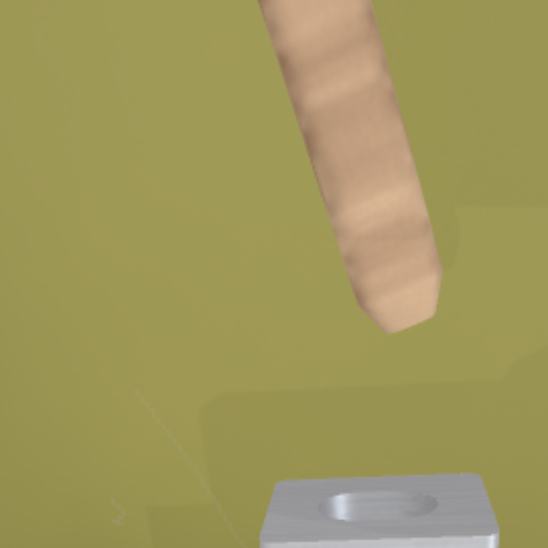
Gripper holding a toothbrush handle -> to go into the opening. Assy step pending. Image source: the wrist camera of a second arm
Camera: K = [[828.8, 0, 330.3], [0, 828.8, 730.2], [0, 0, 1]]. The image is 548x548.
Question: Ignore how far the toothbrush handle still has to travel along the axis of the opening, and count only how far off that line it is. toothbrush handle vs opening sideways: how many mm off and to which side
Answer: 4.1 mm, right
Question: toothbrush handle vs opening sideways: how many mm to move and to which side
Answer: 4.1 mm, left
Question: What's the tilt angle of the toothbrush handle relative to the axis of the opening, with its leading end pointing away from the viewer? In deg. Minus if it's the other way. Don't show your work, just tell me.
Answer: 4
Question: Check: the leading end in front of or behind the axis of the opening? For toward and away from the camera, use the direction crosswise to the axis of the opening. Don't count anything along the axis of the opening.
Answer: Behind
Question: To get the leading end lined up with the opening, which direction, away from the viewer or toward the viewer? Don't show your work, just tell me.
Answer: Toward
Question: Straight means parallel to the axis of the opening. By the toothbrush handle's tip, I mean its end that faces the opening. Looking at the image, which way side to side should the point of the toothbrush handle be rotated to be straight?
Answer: Left
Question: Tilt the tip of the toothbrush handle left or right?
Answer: Left
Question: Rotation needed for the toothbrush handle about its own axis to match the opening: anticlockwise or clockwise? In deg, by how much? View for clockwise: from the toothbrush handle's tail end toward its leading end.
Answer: 3° clockwise
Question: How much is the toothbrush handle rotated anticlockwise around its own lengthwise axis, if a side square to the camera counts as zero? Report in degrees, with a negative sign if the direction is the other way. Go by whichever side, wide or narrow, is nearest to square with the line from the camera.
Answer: 2
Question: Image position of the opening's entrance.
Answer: x=377, y=505
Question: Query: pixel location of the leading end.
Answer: x=410, y=322
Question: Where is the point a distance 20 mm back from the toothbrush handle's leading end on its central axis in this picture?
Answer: x=353, y=132
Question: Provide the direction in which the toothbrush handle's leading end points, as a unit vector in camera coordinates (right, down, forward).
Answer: [0.36, 0.74, 0.56]
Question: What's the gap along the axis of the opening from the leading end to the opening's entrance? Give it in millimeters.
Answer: 18.6 mm
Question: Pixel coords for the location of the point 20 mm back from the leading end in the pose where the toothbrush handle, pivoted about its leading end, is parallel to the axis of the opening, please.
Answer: x=410, y=117
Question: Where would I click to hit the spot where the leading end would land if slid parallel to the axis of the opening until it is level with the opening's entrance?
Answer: x=409, y=476
